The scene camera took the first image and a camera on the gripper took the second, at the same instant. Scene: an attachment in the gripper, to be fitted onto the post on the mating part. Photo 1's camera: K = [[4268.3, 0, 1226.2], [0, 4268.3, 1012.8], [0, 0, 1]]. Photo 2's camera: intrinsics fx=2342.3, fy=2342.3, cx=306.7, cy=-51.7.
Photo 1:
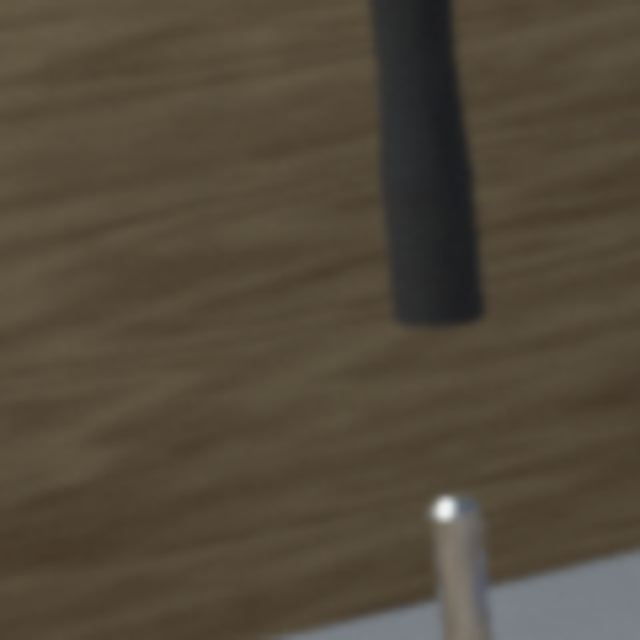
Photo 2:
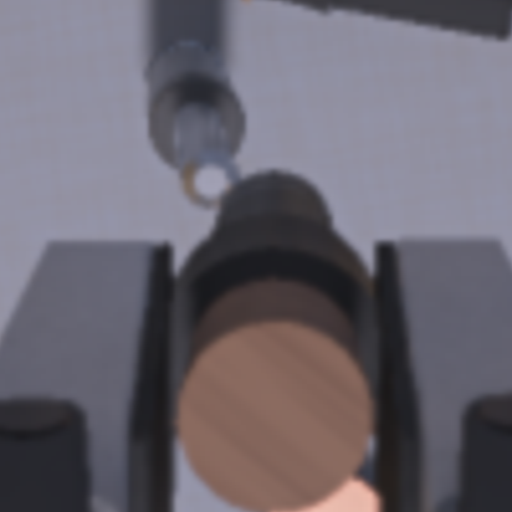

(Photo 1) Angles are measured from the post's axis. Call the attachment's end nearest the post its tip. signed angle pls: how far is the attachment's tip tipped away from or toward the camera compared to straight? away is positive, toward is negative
-3.8°
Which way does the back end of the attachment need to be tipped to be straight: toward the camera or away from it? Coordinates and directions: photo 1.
The back end needs to be tipped toward the camera.
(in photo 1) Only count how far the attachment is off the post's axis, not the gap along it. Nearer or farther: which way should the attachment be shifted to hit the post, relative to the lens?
Farther
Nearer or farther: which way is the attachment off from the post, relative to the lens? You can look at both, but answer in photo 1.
Nearer
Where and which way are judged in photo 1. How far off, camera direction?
5 mm too close to the camera.
